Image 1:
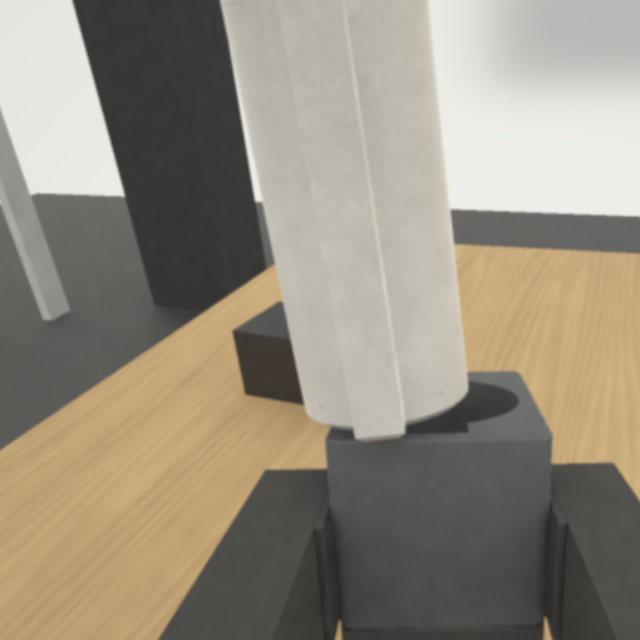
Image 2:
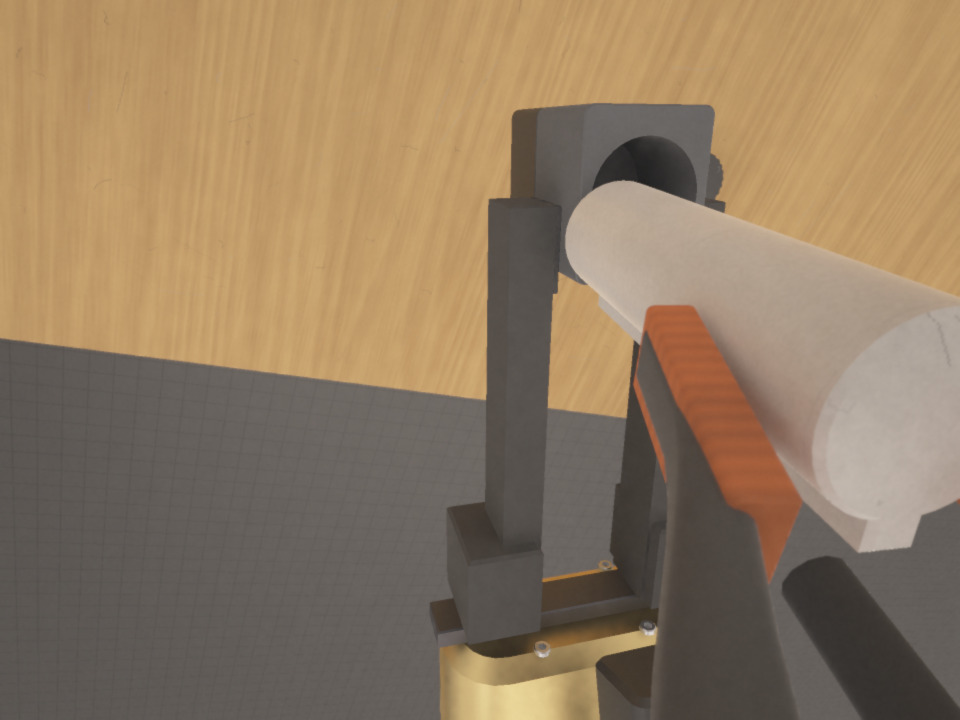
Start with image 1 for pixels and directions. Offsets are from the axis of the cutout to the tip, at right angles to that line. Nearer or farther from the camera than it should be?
nearer
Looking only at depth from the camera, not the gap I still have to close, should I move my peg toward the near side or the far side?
Toward the far side.
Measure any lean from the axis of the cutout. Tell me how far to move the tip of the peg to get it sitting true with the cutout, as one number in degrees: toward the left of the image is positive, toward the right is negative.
5.6°
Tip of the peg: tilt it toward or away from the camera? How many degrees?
Toward, 3.0°
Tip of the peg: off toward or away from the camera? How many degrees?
Away, 3.0°
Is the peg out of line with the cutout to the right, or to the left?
left
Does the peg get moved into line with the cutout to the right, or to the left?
right
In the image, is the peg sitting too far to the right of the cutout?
No
